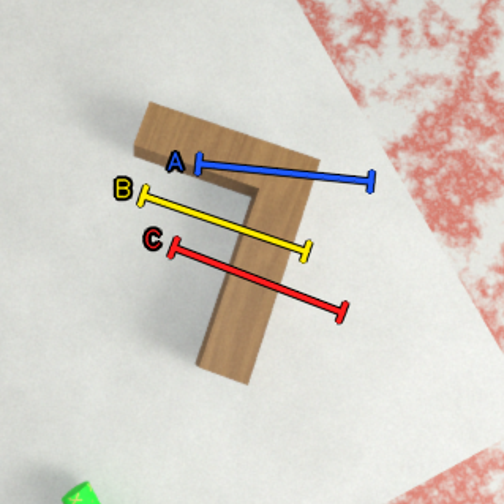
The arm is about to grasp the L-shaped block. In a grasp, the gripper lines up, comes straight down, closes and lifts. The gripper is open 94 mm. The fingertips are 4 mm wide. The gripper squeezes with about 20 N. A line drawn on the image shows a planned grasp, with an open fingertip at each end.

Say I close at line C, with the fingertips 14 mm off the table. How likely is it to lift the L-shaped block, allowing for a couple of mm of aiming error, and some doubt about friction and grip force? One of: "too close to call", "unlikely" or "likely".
likely
